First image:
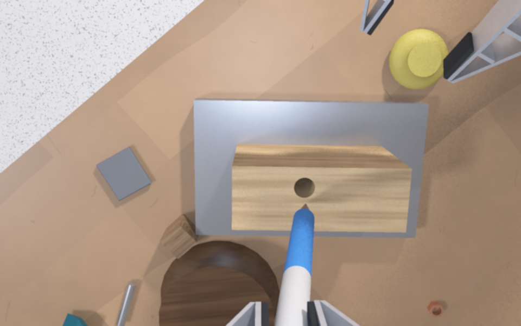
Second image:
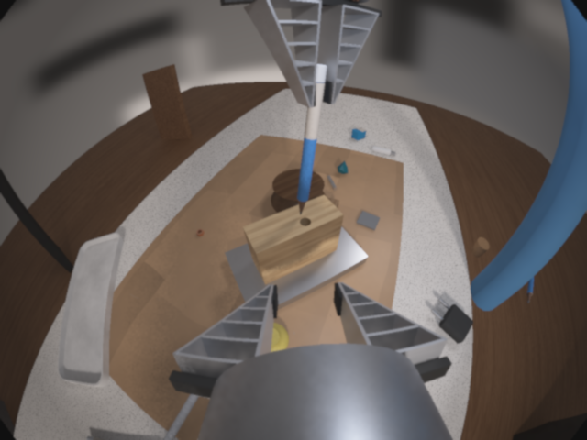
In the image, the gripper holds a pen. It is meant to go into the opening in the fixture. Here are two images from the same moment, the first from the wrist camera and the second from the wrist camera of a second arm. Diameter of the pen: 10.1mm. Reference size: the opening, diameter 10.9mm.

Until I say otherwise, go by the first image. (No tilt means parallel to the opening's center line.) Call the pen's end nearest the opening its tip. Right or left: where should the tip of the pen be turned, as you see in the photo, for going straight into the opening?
left
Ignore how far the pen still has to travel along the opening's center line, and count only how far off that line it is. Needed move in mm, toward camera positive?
8 mm
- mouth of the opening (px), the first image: [304, 187]
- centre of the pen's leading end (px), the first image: [305, 204]
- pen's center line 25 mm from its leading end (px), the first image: [303, 222]
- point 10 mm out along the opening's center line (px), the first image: [306, 193]
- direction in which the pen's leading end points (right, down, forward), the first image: [0.13, -0.25, 0.96]
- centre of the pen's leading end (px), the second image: [300, 214]
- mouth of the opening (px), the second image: [305, 221]
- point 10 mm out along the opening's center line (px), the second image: [305, 214]
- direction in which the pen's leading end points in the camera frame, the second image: [-0.08, 0.74, 0.67]
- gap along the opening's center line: 3 mm
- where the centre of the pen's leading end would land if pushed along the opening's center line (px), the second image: [300, 216]
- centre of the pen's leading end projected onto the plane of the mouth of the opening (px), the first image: [305, 202]
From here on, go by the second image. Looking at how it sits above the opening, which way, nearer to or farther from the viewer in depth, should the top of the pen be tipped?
Toward the viewer
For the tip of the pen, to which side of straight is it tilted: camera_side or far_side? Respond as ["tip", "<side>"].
["tip", "camera_side"]
